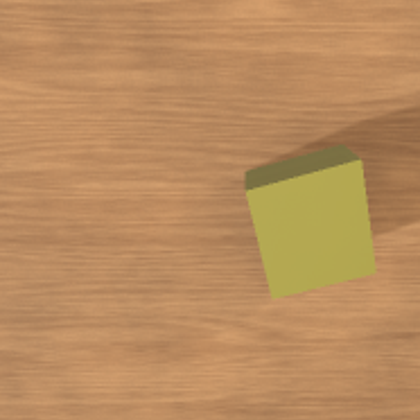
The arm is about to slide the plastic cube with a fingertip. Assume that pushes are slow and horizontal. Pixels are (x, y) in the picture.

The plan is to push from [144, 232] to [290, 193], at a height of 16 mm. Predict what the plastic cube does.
It slides, and turns clockwise by about 30° (seen from above).
